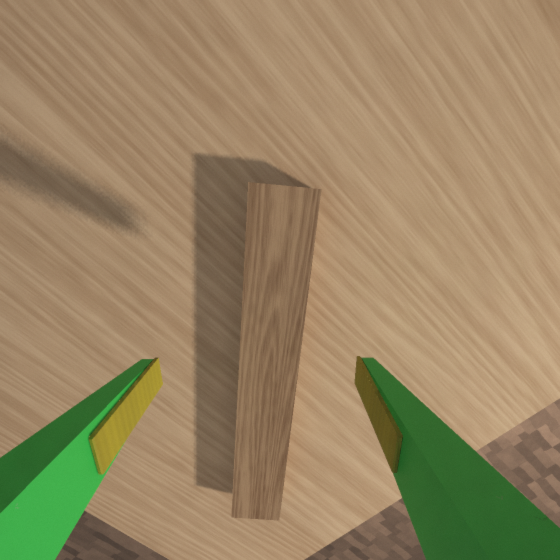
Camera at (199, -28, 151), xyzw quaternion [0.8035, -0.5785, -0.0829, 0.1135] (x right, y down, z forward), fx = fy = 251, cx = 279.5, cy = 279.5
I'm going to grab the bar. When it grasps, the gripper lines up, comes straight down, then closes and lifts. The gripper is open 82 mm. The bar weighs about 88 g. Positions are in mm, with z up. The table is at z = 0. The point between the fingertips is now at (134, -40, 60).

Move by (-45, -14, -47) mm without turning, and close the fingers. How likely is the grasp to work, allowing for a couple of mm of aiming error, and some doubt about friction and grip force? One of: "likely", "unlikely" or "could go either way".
likely

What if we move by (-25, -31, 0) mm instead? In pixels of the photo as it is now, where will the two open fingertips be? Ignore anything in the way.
(216, 433) and (394, 432)

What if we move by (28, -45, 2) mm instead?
(283, 347) and (488, 345)

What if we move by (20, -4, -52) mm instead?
(214, 291) and (350, 290)

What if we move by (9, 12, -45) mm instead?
(180, 303) and (320, 302)

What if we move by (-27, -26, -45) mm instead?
(226, 372) and (356, 372)

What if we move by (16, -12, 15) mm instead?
(184, 369) and (416, 368)

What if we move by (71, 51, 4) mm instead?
(39, 152) and (299, 150)

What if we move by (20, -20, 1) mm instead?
(220, 344) and (422, 343)
